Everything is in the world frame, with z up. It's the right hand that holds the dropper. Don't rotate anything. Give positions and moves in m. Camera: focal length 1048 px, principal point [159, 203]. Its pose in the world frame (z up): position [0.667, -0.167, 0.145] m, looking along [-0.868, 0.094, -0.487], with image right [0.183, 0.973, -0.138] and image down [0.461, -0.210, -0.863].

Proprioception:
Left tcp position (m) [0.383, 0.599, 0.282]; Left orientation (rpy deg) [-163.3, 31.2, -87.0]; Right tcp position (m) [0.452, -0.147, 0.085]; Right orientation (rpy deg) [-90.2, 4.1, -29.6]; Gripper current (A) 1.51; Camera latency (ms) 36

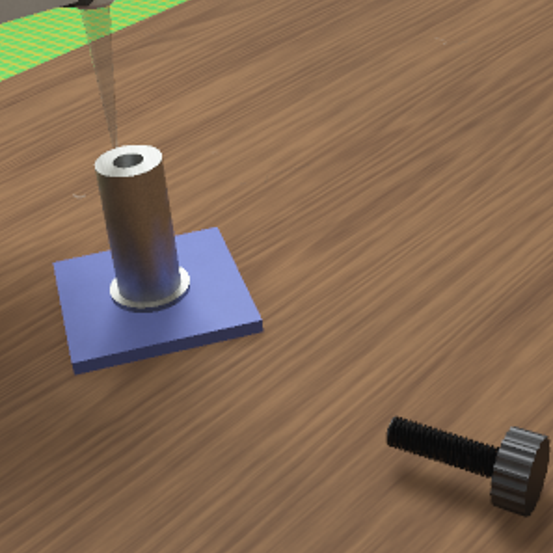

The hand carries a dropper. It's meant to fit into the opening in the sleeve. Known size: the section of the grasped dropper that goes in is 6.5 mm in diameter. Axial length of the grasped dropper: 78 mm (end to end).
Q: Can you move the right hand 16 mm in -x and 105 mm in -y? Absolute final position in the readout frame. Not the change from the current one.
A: [0.436, -0.252, 0.085]

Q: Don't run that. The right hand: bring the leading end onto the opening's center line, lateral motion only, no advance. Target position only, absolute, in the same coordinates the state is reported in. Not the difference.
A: [0.453, -0.145, 0.085]
